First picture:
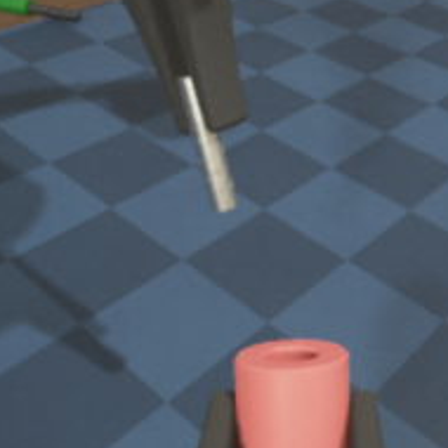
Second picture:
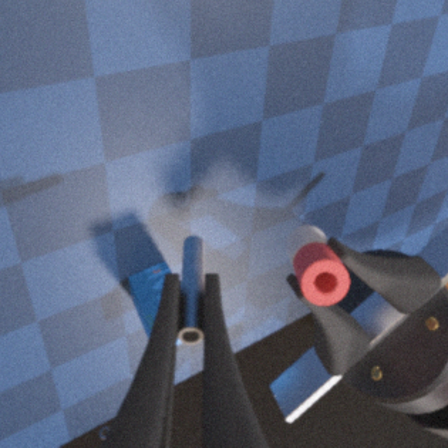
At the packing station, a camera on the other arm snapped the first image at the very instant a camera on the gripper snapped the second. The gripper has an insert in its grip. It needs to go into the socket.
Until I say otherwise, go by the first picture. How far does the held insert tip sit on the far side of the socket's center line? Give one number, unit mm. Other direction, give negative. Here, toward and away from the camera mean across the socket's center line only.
52

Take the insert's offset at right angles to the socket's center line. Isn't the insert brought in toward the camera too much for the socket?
No

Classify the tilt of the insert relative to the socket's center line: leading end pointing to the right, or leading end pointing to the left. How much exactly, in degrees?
right, 13 degrees

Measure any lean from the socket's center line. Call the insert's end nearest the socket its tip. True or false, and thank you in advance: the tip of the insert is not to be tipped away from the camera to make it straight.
True

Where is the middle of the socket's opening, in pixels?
[291, 353]

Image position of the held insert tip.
[225, 206]

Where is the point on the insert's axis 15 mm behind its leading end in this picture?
[208, 145]

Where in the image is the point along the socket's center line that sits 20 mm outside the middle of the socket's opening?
[288, 226]

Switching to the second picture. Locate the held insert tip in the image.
[193, 243]

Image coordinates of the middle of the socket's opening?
[325, 283]

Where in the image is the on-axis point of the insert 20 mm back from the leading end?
[191, 297]

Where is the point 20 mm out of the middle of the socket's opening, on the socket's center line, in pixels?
[342, 317]

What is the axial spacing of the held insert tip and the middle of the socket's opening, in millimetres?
20 mm

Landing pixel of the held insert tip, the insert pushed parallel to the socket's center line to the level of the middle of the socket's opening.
[195, 217]

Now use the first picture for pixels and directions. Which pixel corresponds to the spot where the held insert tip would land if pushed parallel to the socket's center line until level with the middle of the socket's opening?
[226, 295]

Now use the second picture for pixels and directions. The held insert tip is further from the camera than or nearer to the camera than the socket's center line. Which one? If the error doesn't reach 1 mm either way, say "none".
nearer

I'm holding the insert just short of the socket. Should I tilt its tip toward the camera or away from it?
Away from the camera.

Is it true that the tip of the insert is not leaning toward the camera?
No
